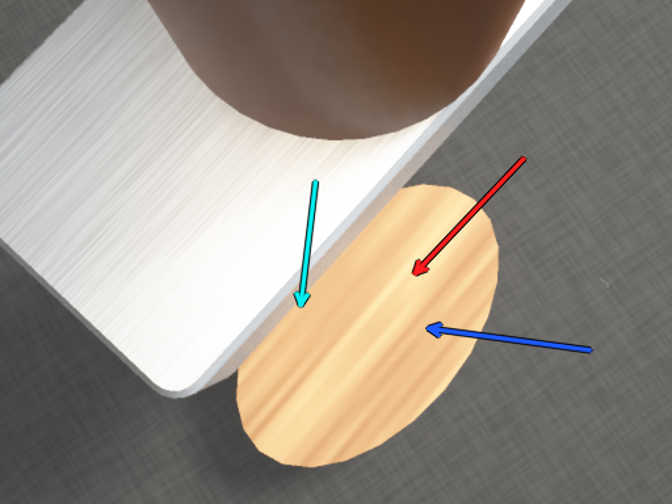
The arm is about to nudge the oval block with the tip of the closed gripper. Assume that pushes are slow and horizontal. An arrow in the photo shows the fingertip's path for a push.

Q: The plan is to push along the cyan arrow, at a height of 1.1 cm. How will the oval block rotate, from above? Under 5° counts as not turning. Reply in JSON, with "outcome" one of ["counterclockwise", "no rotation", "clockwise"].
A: {"outcome": "counterclockwise"}

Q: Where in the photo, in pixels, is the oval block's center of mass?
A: (367, 322)

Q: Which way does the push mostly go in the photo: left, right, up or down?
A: down

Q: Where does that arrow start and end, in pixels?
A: From (315, 182) to (300, 304)
